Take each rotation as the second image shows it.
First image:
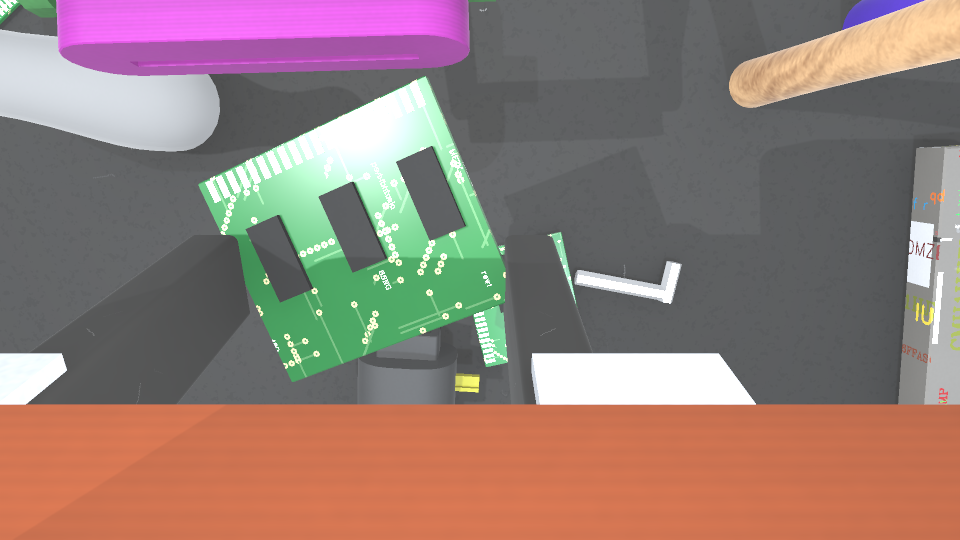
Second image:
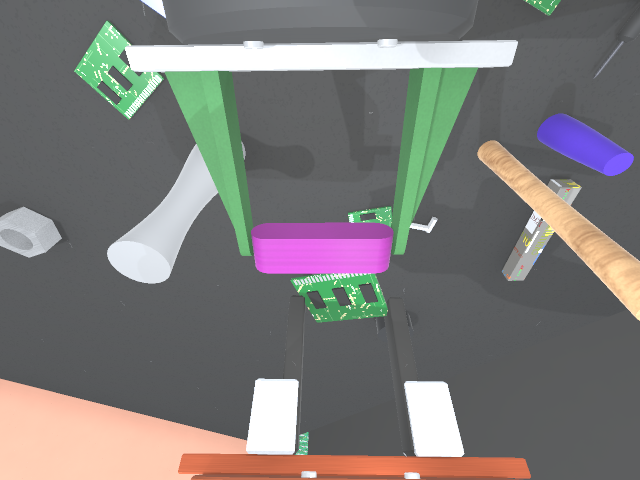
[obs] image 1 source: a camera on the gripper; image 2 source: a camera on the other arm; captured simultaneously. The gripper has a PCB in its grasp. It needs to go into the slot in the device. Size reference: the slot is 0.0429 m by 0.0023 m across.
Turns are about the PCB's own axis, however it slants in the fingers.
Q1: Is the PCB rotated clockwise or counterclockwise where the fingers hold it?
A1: clockwise
